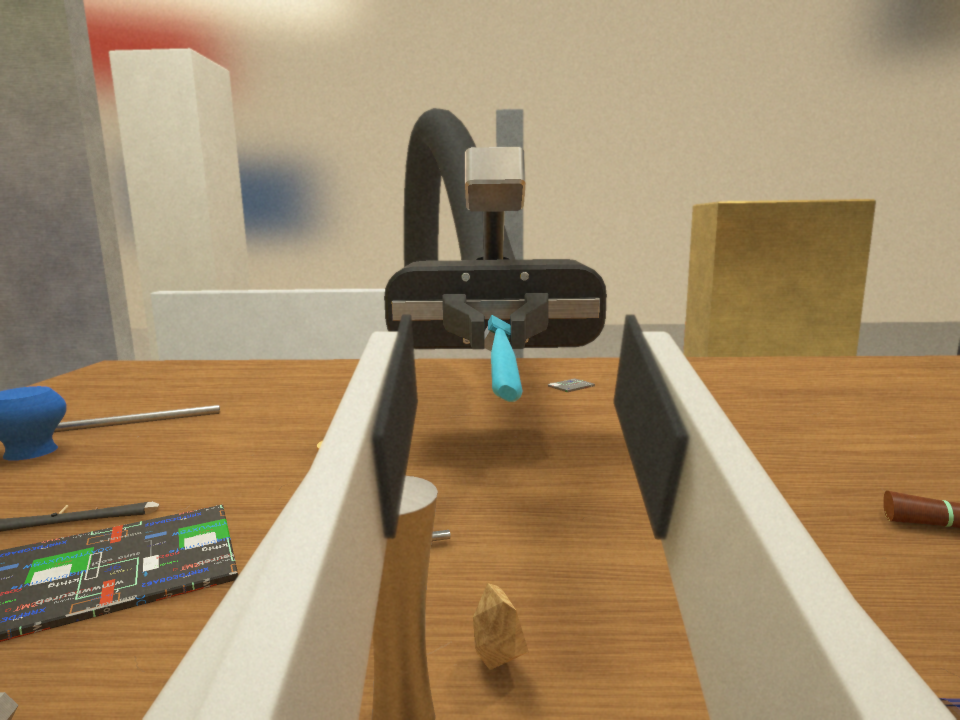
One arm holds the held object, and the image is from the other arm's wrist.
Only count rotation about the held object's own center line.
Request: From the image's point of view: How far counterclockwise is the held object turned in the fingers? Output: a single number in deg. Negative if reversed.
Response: -30.1
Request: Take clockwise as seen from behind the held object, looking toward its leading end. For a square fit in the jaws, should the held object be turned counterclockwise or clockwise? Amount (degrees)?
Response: 30.1° clockwise
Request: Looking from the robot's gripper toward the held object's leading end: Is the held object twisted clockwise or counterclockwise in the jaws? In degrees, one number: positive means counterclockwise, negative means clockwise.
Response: 30.1
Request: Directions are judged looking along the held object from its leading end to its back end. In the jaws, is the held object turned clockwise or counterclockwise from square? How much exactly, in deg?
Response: 30.1° clockwise
